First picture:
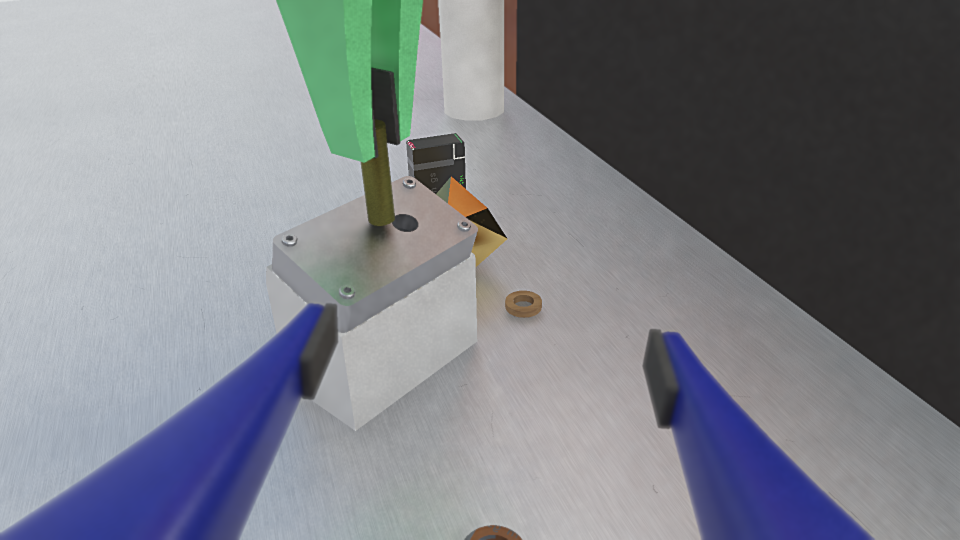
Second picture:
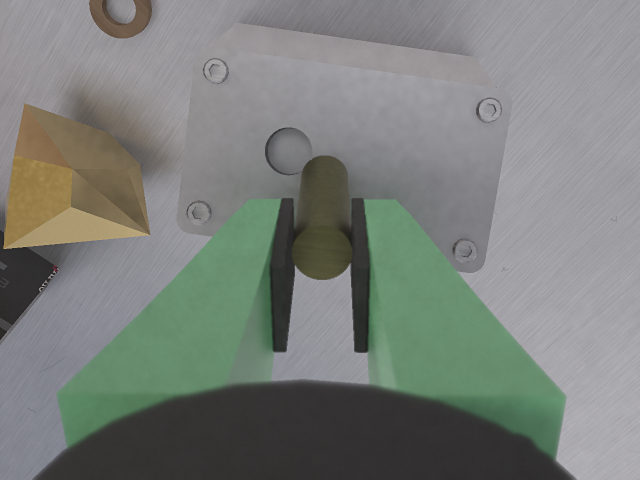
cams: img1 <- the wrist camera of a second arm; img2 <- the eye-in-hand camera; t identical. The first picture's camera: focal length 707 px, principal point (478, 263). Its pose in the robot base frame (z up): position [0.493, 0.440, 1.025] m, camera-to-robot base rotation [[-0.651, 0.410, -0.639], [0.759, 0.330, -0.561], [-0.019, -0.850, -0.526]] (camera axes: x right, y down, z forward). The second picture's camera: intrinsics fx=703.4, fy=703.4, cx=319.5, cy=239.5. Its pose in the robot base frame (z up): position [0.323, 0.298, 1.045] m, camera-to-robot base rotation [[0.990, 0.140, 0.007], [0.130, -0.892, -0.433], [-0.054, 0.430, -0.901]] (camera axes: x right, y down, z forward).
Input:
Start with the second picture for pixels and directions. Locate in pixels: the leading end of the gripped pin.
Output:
(324, 177)

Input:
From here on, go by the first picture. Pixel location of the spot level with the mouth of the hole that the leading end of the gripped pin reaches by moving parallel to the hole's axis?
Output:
(380, 224)

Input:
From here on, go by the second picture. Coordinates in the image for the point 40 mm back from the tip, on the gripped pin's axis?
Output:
(322, 249)

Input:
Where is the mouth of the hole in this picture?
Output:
(288, 151)

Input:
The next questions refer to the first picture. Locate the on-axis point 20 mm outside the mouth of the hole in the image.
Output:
(412, 186)

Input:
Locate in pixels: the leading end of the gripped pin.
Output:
(381, 218)

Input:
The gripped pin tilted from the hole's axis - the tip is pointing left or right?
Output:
right

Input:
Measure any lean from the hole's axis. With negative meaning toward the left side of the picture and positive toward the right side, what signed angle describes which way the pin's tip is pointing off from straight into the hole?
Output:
+14°

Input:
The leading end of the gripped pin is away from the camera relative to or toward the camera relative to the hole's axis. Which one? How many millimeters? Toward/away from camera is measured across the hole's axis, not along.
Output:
toward, 4.2 mm

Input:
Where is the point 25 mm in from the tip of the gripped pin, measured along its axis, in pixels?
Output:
(375, 164)

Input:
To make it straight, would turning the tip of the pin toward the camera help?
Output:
No

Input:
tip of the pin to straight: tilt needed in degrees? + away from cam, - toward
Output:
+10°

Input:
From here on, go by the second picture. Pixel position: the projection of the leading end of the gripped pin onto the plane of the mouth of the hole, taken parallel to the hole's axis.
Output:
(324, 177)

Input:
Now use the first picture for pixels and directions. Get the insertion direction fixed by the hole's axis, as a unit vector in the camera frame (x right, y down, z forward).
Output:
[-0.22, 0.70, 0.67]

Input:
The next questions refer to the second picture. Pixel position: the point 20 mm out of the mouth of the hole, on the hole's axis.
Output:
(283, 151)

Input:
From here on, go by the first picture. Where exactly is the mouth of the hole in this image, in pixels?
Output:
(405, 222)
